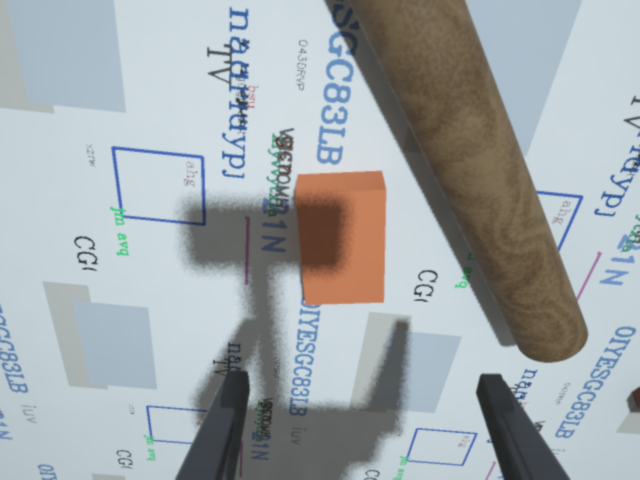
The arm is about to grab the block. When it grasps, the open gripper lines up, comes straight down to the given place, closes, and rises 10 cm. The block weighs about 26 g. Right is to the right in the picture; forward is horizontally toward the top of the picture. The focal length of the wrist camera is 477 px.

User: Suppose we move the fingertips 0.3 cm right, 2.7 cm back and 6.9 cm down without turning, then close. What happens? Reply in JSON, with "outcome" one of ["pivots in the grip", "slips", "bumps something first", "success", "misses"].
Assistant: {"outcome": "slips"}

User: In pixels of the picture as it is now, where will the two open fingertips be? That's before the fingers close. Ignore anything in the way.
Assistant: (284, 298) and (431, 299)

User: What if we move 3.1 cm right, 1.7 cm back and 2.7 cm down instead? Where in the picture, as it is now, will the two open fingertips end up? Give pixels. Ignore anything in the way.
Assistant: (353, 355) and (539, 357)

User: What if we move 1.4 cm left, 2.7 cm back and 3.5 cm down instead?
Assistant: (231, 357) and (402, 359)

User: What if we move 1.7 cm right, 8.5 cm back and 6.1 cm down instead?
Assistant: (316, 404) and (448, 405)
